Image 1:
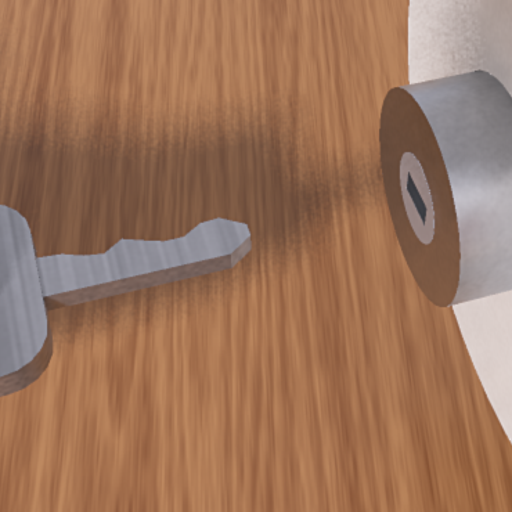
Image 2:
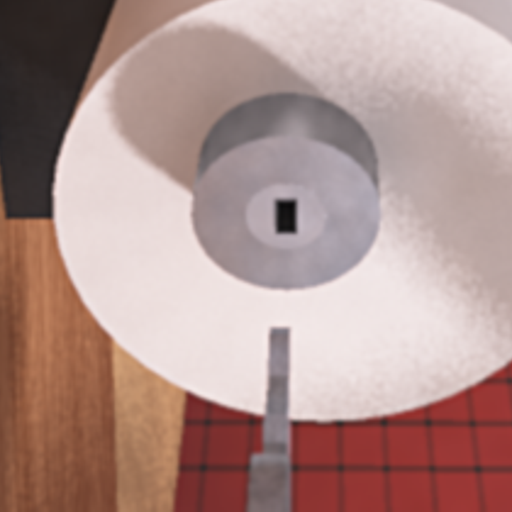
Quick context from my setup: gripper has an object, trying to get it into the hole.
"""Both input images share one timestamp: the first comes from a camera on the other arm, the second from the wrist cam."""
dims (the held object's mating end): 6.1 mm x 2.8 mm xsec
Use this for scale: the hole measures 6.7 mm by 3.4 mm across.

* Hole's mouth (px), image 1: [416, 198]
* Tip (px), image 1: [248, 236]
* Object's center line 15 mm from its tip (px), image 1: [126, 264]
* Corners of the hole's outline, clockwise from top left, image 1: [408, 170], [427, 208], [424, 226], [406, 188]
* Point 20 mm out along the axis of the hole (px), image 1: [264, 232]
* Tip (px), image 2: [280, 332]
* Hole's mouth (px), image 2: [286, 216]
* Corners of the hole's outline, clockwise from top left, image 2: [274, 198], [297, 198], [297, 234], [275, 234]
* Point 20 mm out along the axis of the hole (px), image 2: [281, 320]
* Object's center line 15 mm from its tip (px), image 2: [276, 433]
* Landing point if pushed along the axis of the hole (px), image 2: [285, 216]
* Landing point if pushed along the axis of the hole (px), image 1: [416, 198]

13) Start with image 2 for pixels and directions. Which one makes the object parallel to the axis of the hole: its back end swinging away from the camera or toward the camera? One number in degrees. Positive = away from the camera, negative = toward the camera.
0

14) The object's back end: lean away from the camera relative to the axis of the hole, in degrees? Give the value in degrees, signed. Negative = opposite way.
0

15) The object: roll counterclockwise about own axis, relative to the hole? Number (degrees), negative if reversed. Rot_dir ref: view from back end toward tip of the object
0

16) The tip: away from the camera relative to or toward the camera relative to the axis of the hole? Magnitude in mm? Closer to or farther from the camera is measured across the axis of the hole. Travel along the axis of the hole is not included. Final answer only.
0 mm

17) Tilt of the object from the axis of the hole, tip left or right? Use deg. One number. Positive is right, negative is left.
0
